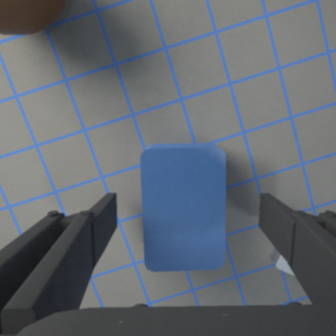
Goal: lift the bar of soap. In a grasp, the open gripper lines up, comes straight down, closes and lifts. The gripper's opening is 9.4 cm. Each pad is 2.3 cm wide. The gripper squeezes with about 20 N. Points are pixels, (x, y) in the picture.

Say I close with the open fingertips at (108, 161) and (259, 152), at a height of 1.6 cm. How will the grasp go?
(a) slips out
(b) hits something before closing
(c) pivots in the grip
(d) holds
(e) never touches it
d
